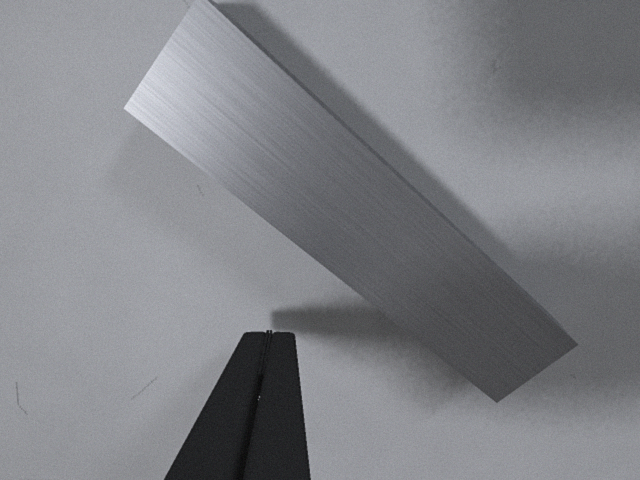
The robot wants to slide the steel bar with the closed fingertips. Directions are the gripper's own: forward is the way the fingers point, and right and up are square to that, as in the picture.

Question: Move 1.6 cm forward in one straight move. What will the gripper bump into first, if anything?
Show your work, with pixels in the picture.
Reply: Path of the gripper's tip: (269, 339) to (275, 307)
Height above the table: 0.9 cm to -0.7 cm
After 1.0 cm, a finger hits the table at (276, 327).
Answer: The table

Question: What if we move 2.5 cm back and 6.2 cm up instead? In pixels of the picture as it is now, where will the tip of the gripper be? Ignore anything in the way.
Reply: (234, 117)

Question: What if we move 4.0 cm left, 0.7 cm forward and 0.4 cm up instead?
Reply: (131, 313)
